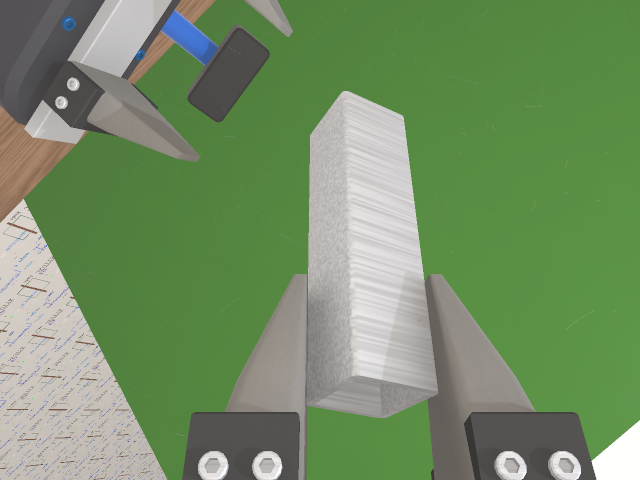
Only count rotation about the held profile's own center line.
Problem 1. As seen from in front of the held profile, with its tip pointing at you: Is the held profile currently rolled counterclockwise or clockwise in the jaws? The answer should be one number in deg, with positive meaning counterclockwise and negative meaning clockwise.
28.9
